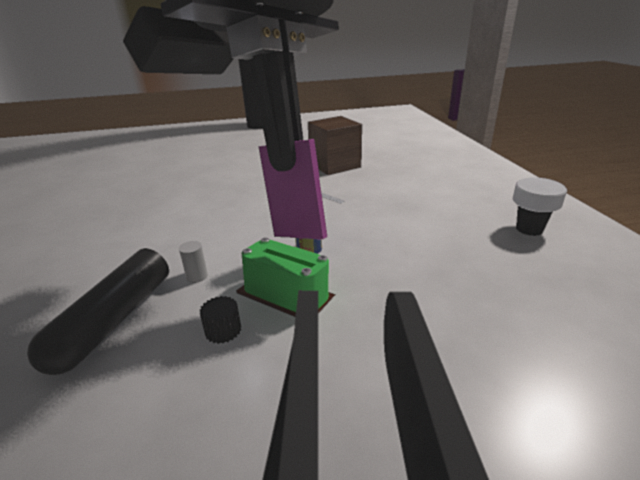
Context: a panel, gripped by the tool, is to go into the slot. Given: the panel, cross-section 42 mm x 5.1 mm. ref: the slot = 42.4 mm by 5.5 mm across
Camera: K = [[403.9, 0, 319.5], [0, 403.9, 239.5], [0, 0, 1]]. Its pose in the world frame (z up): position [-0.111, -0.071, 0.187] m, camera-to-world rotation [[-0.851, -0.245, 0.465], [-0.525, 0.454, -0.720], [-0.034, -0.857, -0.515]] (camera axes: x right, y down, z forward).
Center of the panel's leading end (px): (299, 237)
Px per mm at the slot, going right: 1.4

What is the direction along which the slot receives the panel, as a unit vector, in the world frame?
[0.00, 0.08, -1.00]

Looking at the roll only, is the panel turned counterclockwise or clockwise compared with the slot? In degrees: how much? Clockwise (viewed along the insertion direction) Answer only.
Clockwise, 3°

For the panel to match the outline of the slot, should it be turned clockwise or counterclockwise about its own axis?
Counterclockwise
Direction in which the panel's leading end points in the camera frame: [0.14, 0.96, 0.26]

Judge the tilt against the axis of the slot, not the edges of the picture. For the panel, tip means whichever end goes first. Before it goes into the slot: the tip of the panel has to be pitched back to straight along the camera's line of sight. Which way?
Away from the lens

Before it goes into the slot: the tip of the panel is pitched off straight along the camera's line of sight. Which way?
Toward the lens

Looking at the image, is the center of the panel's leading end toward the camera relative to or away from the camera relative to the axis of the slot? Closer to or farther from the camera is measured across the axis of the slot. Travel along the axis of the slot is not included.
Toward
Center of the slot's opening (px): (288, 257)
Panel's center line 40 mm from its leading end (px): (290, 177)

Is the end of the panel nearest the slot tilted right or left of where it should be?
right

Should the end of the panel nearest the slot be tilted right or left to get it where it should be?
left

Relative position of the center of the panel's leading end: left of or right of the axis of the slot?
Right

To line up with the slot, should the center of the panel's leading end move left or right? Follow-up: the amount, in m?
Left, 0.008 m
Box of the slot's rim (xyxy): [262, 248, 316, 267]
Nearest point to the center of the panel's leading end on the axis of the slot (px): (287, 233)

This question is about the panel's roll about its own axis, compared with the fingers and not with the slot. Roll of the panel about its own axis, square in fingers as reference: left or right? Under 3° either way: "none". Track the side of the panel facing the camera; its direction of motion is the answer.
none
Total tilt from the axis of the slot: 15°
